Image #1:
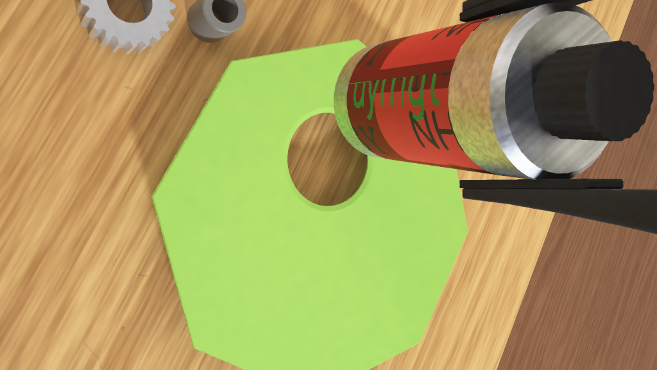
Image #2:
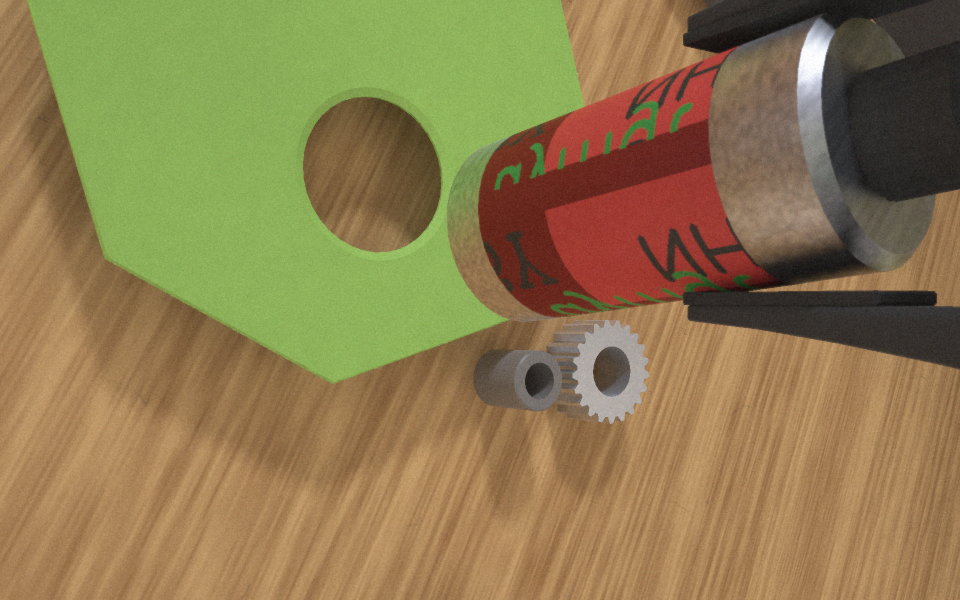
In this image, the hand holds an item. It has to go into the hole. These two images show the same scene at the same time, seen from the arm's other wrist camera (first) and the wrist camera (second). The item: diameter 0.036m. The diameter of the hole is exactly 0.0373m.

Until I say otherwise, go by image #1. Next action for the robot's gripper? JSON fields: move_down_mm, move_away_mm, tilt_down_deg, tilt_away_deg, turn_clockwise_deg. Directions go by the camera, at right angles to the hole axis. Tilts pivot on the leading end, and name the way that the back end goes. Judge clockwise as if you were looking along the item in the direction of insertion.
{"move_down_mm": 18.8, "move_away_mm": 4.6, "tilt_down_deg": -4, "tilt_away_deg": 6, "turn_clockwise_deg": 0}
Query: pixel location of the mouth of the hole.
(330, 159)
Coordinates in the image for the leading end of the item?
(381, 101)
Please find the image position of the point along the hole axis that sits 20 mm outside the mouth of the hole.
(358, 159)
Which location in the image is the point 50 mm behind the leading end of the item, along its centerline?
(485, 97)
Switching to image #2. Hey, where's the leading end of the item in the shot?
(512, 233)
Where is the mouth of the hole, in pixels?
(377, 174)
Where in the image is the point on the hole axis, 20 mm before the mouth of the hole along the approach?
(420, 160)
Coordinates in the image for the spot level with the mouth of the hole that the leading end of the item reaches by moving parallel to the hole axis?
(404, 250)
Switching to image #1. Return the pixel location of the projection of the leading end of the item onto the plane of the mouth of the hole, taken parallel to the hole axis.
(316, 112)
